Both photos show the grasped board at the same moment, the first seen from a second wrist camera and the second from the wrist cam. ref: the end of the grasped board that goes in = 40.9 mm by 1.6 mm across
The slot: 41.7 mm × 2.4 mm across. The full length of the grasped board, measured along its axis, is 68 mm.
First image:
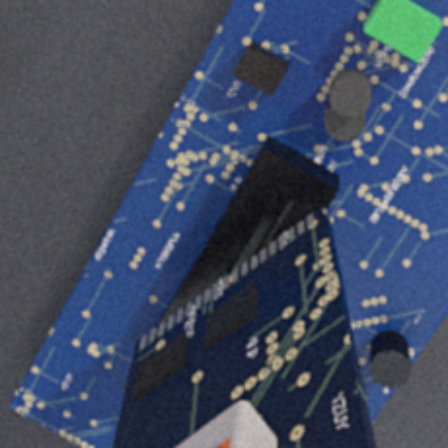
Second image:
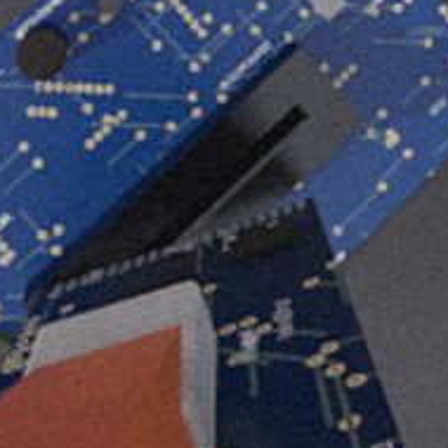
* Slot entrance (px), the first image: [226, 293]
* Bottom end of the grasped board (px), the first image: [231, 276]
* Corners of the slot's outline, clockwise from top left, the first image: [277, 195], [289, 202], [178, 385], [167, 378]
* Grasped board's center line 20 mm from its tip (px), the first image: [227, 353]
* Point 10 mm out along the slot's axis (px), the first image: [216, 326]
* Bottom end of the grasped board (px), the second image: [179, 248]
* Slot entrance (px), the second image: [198, 210]
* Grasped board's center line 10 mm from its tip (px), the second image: [176, 273]
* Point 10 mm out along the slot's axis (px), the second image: [205, 238]
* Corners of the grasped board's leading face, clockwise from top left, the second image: [41, 290], [311, 196], [314, 207], [44, 301]
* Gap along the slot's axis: 2.8 mm
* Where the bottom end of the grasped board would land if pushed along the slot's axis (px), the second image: [177, 240]
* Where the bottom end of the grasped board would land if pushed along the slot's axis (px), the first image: [233, 268]

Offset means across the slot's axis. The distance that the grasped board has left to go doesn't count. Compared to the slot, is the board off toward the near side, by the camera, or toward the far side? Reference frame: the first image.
Toward the near side, 5.1 mm.

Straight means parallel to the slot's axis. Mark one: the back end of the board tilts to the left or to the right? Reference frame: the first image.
right

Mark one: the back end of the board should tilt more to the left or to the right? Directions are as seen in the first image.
left

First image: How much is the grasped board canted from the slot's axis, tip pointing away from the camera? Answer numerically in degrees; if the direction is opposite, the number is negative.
0

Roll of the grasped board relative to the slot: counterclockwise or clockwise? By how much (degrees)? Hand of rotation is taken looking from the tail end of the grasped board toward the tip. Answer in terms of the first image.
23 degrees clockwise
